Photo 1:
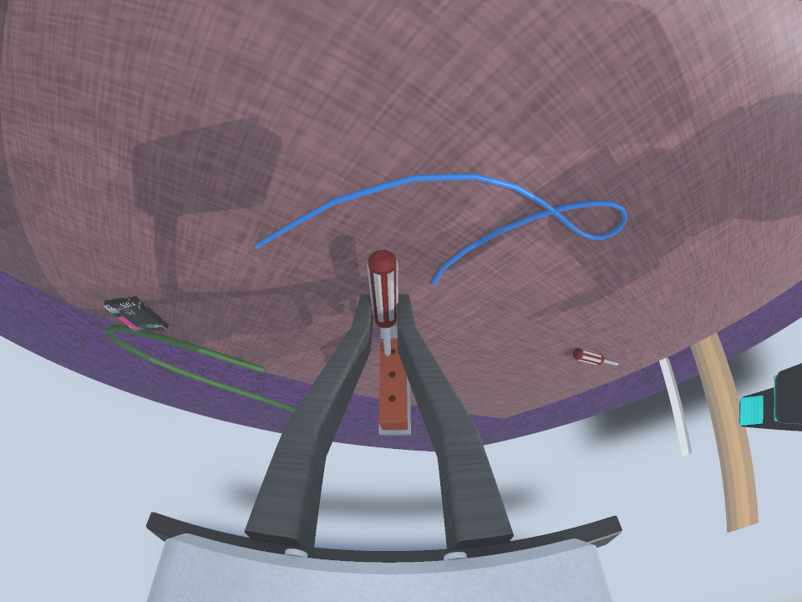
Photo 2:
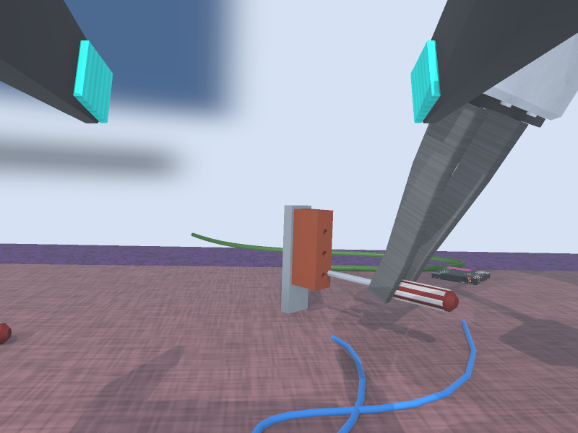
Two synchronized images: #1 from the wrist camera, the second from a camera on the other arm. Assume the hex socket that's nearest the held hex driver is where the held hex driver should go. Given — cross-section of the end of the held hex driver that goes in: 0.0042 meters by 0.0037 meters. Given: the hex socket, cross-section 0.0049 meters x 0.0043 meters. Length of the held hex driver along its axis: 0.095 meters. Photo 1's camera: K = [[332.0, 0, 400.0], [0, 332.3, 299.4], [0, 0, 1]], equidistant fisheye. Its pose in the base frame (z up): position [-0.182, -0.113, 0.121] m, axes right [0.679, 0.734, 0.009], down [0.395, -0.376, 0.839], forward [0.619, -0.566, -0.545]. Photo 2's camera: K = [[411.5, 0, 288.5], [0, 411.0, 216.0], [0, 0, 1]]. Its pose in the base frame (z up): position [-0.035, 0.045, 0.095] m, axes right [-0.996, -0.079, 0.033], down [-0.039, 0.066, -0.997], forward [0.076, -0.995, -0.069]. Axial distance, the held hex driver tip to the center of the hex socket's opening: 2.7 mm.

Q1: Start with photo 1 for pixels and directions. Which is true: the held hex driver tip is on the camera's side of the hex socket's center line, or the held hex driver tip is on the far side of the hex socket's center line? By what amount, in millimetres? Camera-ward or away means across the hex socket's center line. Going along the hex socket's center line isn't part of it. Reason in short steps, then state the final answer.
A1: Photo 1: tip at [387, 353], hex socket at [392, 351]
Photo 2: tip at [329, 272], hex socket at [323, 275]
Let g be the gap along the axis, d the offset away from photo 1's camera, and s the offset to the right in photo 1
s ≈ -2.9 mm
In photo 1 it looks -0.8 mm out along the axis: 0.41 g + 0.91 d + 0.01 s = -0.8
In photo 2 it looks 3.2 mm out along the axis: 0.78 g + 0.25 d - 0.58 s = 3.2
Solving: g = 2.6 mm, d = -2.0 mm
Final answer: Camera's side, 2.0 mm
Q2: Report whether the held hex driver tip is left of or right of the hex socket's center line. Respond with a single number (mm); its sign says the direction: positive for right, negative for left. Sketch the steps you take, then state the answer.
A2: Tip at [387, 353], hex socket at [392, 351]
Gap along the axis ≈ 2.7 mm
Pushed straight in, it lands at [388, 354]
Its miss has a component of 4.4 px left
Scale that way ≈ 1.53 px/mm
Offset = 4.4 / 1.53 = 2.9 mm
Final answer: -2.9
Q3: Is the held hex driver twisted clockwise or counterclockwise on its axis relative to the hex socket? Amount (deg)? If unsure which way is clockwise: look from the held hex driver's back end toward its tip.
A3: Hard to tell from this view: probably between 23° clockwise and 17° counterclockwise. A closer look or another angle would help.
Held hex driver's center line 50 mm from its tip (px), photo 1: [385, 313]
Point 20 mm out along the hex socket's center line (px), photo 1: [390, 337]
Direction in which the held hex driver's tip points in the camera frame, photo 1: [-0.01, 0.55, 0.84]
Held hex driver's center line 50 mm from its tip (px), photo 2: [387, 286]
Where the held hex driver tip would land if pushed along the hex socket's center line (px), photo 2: [326, 272]
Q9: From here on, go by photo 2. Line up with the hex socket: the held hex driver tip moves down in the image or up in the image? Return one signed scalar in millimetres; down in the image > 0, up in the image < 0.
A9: 3.0
